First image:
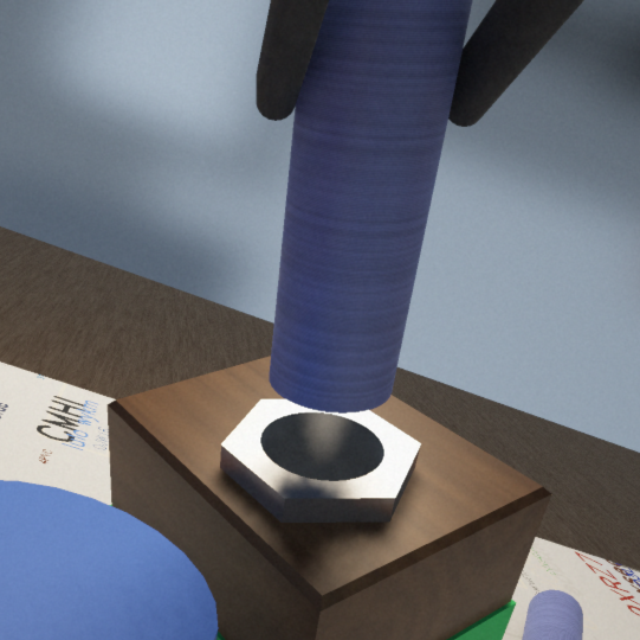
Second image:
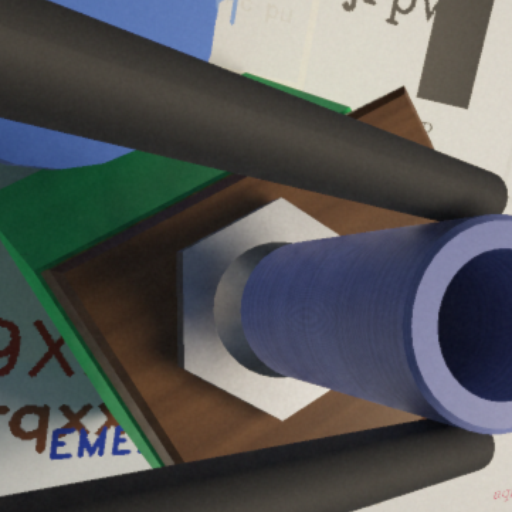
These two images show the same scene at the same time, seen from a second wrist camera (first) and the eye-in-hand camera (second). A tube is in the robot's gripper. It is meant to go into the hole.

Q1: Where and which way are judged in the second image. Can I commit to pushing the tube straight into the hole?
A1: Yes. It's lined up and straight, so guide it straight in.
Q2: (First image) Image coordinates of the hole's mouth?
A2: (321, 444)
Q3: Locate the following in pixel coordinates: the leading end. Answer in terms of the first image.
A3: (329, 381)
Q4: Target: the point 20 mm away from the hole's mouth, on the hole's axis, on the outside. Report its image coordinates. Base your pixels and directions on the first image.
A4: (333, 370)
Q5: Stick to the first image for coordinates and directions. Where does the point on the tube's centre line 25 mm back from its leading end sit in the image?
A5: (345, 276)
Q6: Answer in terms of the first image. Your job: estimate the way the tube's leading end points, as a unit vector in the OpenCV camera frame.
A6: [-0.03, 0.82, 0.57]
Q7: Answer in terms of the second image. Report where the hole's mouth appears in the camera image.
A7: (282, 310)
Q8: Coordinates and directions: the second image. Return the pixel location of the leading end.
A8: (309, 311)
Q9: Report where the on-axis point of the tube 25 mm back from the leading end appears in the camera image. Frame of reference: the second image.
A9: (355, 314)
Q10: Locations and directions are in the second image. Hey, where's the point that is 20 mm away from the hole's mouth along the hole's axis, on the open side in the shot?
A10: (312, 312)
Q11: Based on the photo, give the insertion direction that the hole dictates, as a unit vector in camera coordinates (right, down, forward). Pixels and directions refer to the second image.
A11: [-0.45, -0.07, 0.89]
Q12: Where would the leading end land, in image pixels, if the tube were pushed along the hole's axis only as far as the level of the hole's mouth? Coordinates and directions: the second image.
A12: (284, 309)
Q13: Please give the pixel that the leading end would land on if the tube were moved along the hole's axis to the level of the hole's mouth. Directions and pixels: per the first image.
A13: (320, 443)
